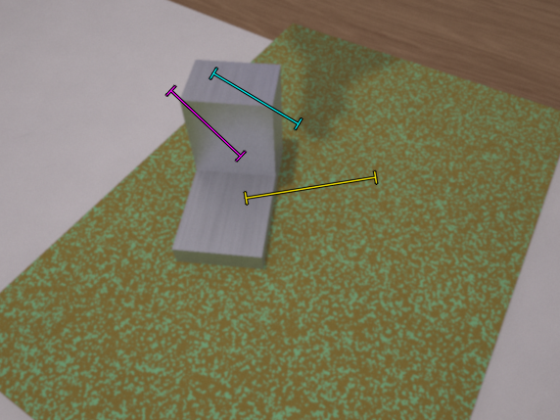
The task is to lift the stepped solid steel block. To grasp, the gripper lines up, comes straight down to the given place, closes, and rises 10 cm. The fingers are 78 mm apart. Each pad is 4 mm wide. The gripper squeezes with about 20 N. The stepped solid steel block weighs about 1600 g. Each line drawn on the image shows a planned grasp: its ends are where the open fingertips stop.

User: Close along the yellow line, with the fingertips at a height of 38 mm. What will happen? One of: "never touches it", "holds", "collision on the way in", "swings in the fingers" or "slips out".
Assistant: never touches it
